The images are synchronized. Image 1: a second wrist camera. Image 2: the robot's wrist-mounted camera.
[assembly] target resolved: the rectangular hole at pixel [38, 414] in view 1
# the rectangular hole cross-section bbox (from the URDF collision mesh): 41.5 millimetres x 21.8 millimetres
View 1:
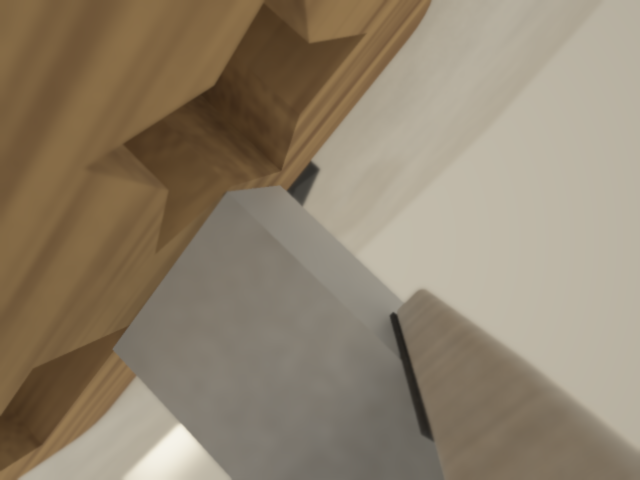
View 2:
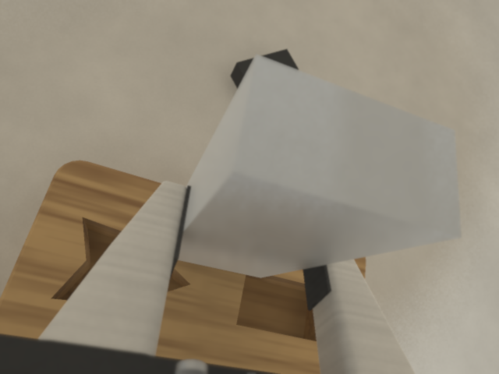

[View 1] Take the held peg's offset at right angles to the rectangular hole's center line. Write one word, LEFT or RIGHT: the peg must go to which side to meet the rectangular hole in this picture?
LEFT

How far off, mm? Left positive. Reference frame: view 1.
-38.3 mm
